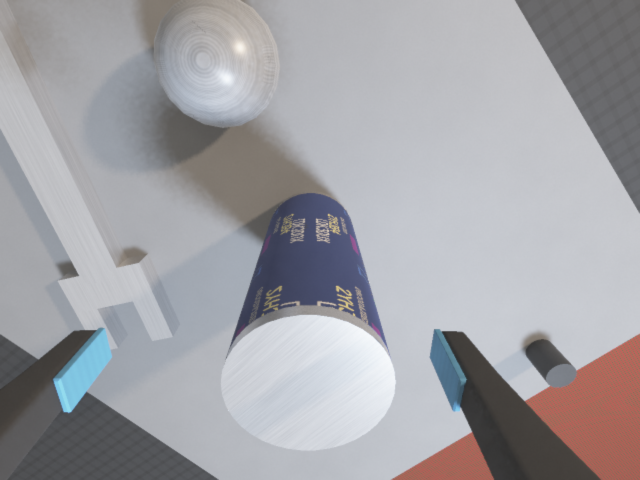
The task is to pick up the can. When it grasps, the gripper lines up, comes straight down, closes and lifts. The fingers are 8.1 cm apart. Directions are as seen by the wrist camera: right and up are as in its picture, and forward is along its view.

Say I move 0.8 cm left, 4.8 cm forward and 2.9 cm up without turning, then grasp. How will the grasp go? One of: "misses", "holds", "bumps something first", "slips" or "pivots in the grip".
misses

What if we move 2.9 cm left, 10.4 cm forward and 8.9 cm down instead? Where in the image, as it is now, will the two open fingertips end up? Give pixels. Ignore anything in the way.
(164, 456) and (317, 455)
